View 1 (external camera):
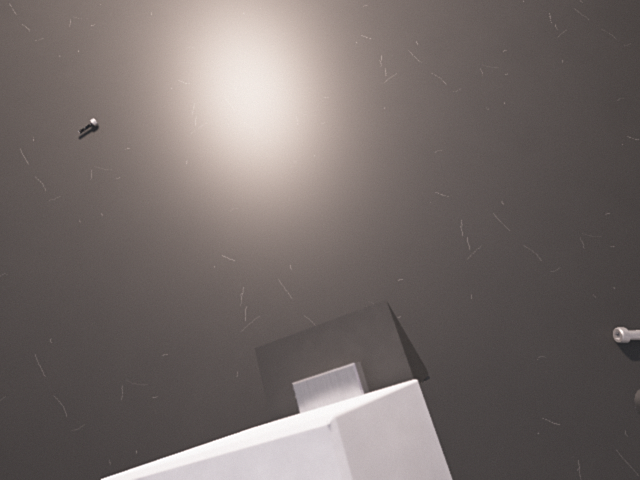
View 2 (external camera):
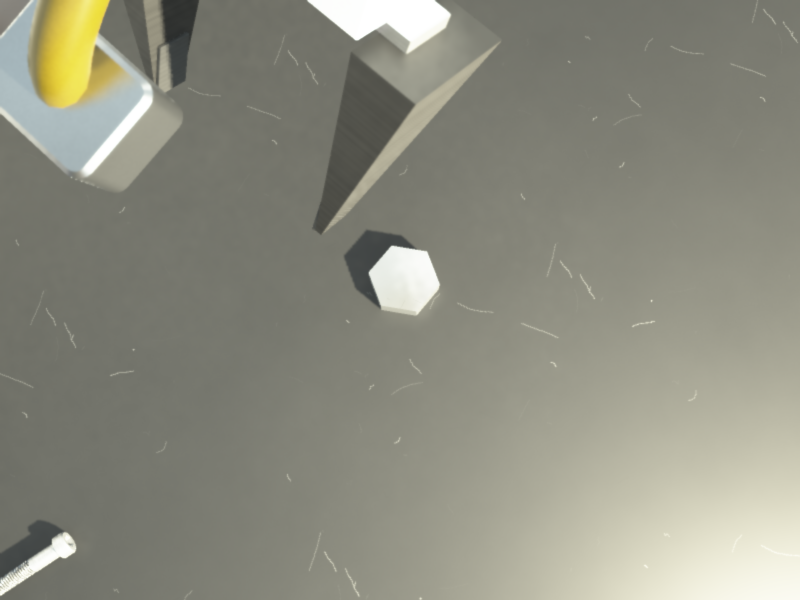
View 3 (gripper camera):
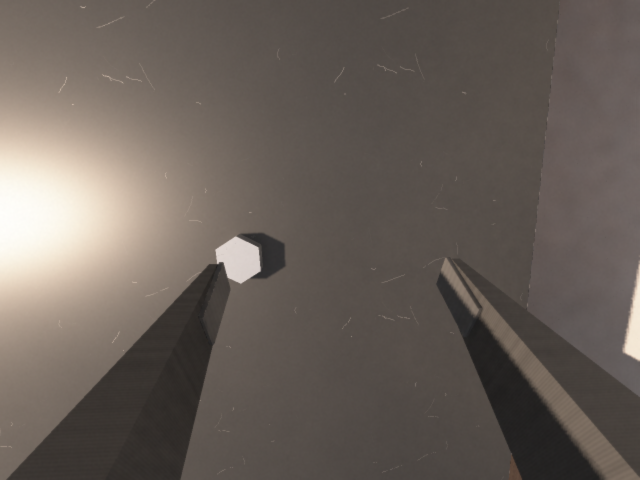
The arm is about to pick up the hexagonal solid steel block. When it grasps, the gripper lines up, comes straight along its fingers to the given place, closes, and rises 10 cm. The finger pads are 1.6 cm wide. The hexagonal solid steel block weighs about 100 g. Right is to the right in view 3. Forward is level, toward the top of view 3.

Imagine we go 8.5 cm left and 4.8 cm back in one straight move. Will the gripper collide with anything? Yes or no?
No
